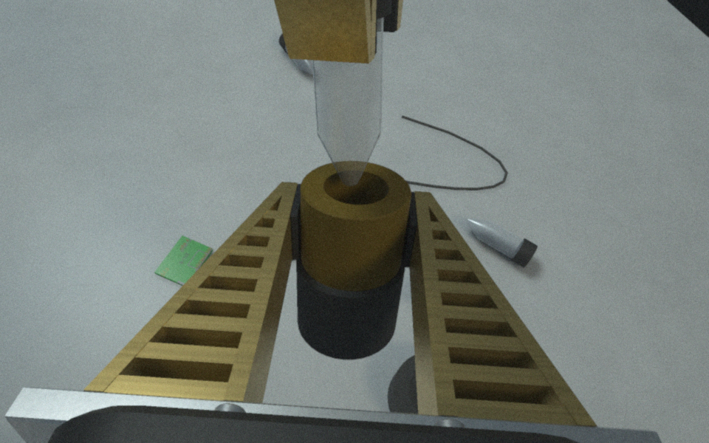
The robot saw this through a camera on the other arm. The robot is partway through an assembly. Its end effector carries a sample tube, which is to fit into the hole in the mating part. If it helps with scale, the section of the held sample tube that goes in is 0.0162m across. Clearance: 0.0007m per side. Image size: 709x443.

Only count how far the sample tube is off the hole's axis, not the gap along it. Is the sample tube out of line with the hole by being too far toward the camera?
No
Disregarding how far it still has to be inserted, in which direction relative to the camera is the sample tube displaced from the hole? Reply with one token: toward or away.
away
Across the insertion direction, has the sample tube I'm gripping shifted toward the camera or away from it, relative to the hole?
It has shifted away from the camera.
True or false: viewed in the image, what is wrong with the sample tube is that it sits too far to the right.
False
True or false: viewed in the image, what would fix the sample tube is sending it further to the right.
True
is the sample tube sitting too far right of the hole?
no
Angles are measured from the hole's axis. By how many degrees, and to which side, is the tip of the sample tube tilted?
4° to the right
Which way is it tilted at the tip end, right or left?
right
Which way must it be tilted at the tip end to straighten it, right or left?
left
